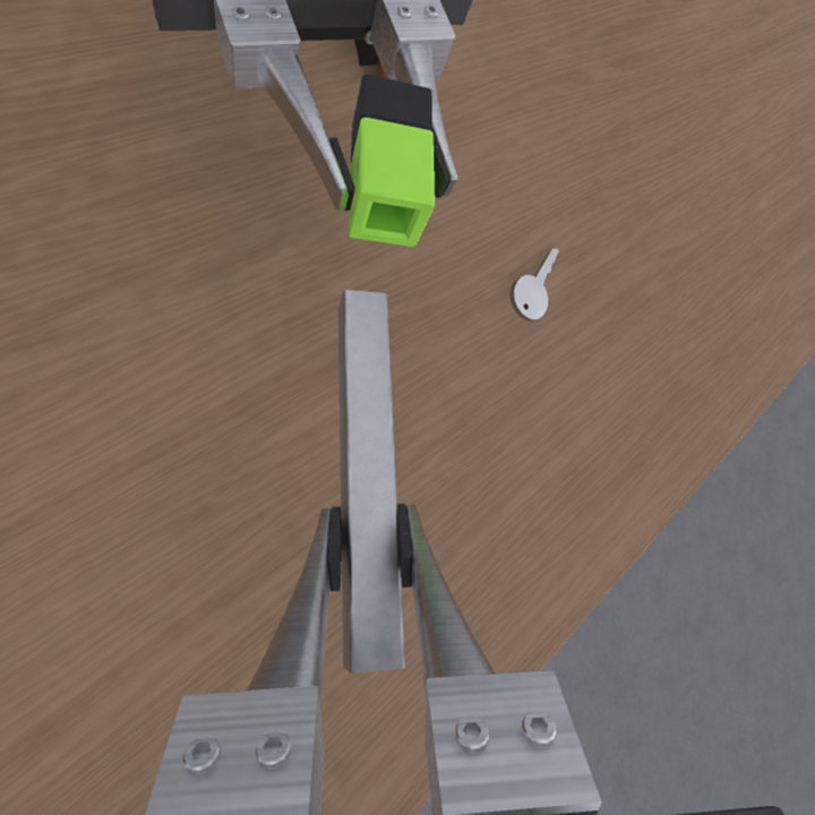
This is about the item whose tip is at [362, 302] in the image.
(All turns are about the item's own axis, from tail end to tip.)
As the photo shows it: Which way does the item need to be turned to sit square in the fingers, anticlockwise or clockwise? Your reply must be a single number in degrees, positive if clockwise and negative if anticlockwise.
-12
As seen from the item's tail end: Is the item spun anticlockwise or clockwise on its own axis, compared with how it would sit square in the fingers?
clockwise
